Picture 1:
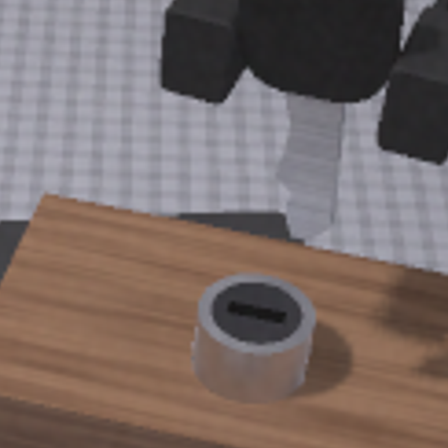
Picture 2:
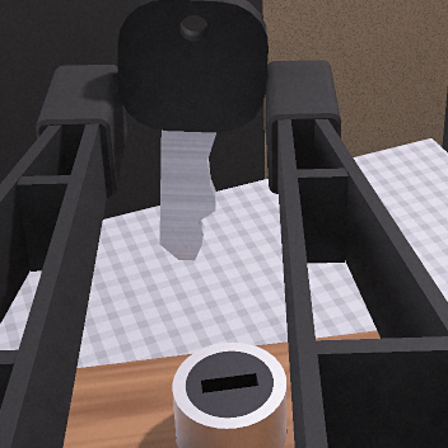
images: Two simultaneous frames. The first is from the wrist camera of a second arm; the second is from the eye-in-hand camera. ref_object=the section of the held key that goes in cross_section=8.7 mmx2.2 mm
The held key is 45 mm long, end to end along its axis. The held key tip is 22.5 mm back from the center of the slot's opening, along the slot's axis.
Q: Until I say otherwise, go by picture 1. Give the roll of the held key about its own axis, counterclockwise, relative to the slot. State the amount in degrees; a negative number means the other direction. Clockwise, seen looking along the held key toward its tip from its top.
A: -7
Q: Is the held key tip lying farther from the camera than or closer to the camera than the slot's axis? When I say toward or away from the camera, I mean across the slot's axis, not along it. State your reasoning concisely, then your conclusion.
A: Picture 1: tip at [302, 234], slot at [256, 312]
Picture 2: tip at [187, 255], slot at [229, 383]
Let g be the gap along the axis, d the offset away from picture 1's camera, and s the offset to the right in picture 1
s ≈ 4.9 mm
In picture 1 it looks 12.2 mm out along the axis: 0.74 g + 0.67 d - 0.01 s = 12.2
In picture 2 it looks 19.8 mm out along the axis: 0.69 g - 0.71 d - 0.13 s = 19.8
Solving: g = 22.7 mm, d = -6.8 mm
Answer: closer
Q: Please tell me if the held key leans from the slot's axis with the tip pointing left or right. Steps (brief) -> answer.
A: Tip at [302, 234]
30 mm back along its center line: [316, 53]
If it were straight, that would be at [332, 56]
The difference has a component of 16.4 px left
At about 7.64 px/mm, that's 16.4 / 7.64 = 2.1 mm
Its top leans asin(2.1 / 30) = 4° that way, so its tip points right
Answer: right
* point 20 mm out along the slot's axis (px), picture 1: [271, 214]
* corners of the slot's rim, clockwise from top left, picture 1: [230, 301], [286, 312], [283, 324], [226, 312]
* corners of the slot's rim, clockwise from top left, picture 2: [200, 380], [256, 373], [258, 386], [202, 393]
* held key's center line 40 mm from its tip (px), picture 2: [194, 31]
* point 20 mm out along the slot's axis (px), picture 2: [226, 290]
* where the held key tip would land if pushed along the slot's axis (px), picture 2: [193, 359]
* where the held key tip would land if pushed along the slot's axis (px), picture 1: [282, 346]
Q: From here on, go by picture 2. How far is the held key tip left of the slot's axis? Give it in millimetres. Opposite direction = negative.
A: +5.9
